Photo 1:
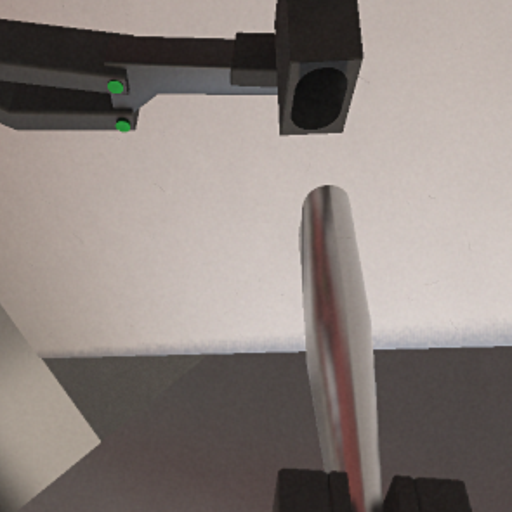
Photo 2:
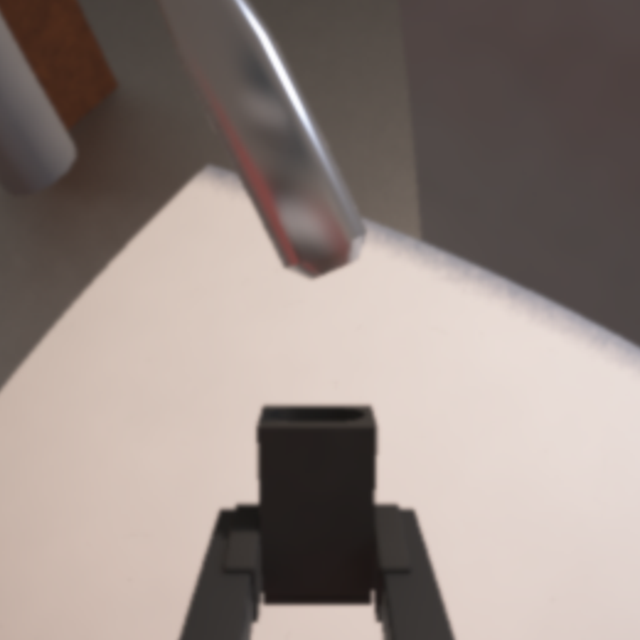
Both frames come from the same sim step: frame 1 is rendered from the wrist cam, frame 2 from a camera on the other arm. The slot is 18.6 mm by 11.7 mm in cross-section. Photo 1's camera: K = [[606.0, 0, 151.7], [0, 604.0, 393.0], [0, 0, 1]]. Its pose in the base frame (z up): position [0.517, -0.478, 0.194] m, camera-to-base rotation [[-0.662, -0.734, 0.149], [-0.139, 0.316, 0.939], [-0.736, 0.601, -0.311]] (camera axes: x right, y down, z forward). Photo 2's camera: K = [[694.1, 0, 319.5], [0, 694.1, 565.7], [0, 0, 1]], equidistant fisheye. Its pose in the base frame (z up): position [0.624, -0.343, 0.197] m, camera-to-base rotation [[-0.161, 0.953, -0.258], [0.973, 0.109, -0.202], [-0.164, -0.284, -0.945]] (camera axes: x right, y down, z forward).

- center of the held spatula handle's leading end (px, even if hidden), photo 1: (322, 211)
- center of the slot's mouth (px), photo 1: (318, 100)
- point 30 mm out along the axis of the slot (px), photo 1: (326, 210)
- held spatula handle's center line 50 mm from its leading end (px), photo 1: (340, 367)
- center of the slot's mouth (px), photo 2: (317, 413)
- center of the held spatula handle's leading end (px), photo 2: (334, 268)
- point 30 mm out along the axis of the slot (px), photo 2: (317, 257)
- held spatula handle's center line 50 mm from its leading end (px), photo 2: (215, 30)
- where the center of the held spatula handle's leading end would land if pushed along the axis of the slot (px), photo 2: (333, 414)
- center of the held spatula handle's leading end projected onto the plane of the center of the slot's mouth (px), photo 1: (315, 110)
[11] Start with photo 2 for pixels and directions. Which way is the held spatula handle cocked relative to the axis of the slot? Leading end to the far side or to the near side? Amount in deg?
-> far side, 4°
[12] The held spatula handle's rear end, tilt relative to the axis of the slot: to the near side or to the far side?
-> near side
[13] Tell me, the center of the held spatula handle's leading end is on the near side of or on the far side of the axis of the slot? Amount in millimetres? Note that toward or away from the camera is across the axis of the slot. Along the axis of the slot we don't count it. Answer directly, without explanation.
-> near side, 0.2 mm
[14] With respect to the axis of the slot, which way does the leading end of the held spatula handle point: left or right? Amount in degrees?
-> right, 25°
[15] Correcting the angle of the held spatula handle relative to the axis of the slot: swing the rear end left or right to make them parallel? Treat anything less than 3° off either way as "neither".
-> right
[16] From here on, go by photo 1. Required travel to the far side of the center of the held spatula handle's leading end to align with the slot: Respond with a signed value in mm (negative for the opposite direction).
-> -3.0
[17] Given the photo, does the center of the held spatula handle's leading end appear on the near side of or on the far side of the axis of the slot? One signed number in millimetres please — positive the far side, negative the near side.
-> 3.0
